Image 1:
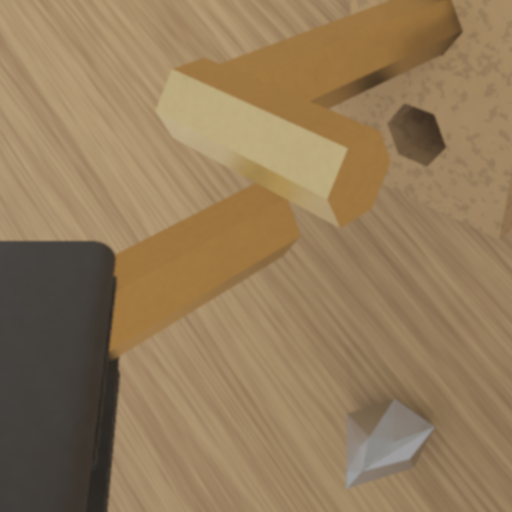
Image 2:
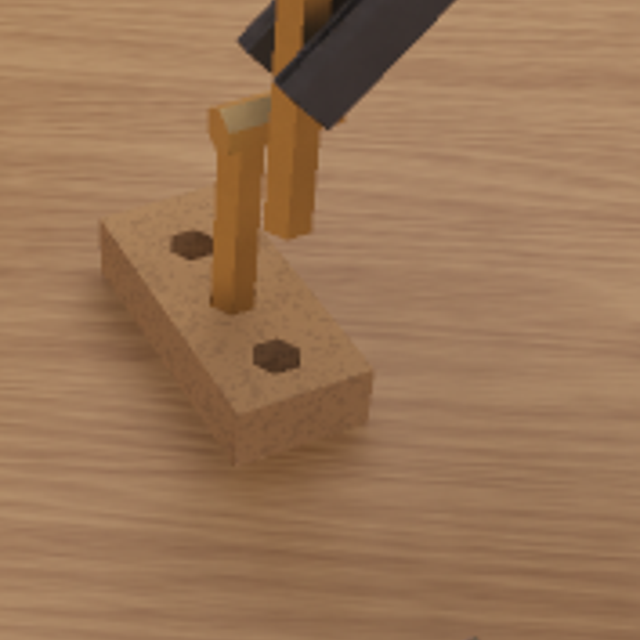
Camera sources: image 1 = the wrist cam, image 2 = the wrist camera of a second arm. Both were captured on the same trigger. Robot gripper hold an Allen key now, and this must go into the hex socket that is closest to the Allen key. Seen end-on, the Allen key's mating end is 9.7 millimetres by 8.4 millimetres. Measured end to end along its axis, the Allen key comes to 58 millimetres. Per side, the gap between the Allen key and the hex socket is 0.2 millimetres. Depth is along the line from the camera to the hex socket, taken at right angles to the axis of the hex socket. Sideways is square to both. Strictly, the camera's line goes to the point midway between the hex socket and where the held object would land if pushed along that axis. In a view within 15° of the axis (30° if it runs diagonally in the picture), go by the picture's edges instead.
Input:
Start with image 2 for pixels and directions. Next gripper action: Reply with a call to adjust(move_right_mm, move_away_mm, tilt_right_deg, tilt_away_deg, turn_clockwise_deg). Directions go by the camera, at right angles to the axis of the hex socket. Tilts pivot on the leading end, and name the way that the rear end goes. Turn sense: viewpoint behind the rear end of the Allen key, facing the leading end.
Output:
adjust(-0.1, -0.1, 0, 0, 0)
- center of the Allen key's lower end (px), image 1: x=273, y=217
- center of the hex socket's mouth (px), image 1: x=415, y=134
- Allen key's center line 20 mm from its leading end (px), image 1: x=149, y=286
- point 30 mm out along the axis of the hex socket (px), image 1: x=281, y=211
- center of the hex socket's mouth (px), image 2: x=276, y=356
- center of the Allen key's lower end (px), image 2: x=287, y=225
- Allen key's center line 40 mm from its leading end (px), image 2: x=301, y=30
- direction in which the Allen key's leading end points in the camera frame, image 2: [0.04, 0.72, 0.69]
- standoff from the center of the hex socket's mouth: 31.7 mm
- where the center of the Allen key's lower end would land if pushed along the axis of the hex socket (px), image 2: x=276, y=356
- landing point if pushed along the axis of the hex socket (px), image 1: x=416, y=135
